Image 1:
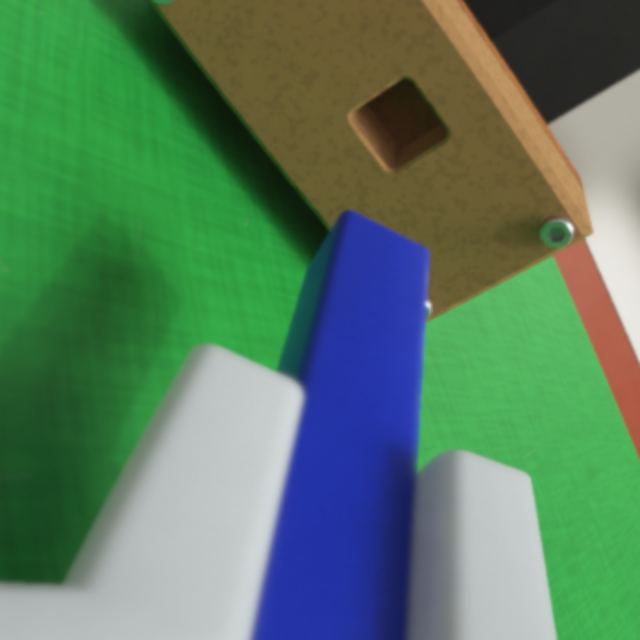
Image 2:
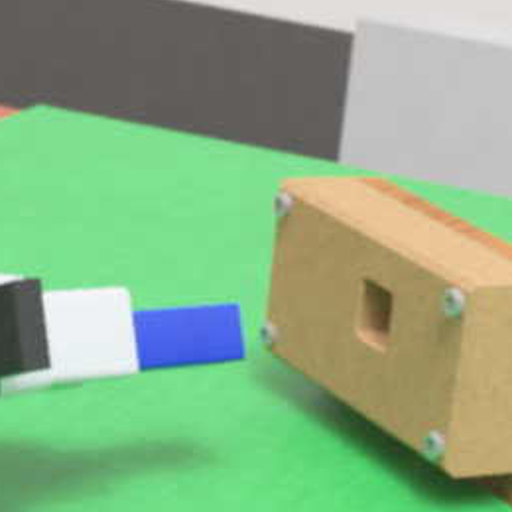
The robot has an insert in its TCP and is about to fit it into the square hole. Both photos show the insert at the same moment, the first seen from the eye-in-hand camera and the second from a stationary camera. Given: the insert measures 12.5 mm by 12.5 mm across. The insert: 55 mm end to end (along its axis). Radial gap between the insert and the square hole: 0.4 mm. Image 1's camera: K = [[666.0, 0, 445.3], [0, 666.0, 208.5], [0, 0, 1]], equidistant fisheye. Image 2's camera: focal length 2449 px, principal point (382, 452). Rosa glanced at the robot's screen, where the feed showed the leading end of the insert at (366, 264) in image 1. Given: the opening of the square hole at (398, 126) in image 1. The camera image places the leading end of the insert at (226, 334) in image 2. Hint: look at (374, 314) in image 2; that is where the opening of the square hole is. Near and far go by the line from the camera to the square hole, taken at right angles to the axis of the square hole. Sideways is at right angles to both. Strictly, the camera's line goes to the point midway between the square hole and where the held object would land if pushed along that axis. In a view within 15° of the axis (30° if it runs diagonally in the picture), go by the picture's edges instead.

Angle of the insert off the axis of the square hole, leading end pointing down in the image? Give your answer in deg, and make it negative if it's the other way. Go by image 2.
-2
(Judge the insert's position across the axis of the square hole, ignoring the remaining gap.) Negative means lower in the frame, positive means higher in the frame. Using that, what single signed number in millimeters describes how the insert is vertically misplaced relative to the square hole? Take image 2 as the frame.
-2.9 mm
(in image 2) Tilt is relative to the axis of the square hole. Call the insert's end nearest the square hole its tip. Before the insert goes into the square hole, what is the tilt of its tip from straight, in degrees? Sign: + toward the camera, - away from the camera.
-6°
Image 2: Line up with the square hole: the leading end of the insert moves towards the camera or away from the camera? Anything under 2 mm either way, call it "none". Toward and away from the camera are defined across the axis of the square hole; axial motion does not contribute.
away
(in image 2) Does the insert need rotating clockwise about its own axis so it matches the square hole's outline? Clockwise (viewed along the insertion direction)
yes
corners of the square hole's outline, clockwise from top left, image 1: (347, 116), (407, 75), (451, 136), (391, 174)
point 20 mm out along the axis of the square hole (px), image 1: (379, 169)
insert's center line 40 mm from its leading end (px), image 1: (317, 543)
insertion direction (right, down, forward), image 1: [0.08, -0.44, 0.89]
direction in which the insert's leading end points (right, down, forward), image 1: [0.02, -0.52, 0.85]
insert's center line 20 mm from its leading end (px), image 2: (148, 341)
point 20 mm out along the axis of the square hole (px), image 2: (296, 317)
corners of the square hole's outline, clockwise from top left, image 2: (363, 277), (392, 295), (385, 351), (356, 333)
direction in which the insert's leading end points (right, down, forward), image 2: [0.80, -0.10, 0.60]
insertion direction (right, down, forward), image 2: [0.86, -0.06, 0.51]
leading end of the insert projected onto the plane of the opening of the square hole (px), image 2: (383, 327)
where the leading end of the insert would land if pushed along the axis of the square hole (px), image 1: (407, 151)
